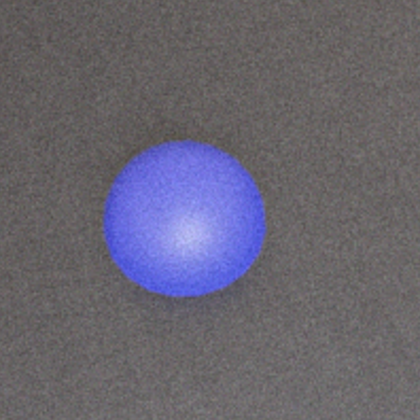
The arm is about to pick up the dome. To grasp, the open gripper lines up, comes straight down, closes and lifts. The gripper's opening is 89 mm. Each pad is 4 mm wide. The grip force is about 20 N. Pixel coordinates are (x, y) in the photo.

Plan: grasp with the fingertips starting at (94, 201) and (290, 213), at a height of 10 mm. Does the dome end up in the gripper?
Yes
